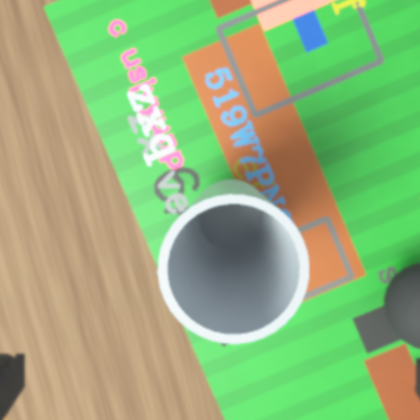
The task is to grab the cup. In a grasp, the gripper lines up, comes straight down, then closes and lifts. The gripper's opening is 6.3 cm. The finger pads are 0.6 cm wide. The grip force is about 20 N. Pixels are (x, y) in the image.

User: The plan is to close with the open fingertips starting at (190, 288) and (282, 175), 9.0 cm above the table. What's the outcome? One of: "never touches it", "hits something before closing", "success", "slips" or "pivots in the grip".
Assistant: hits something before closing
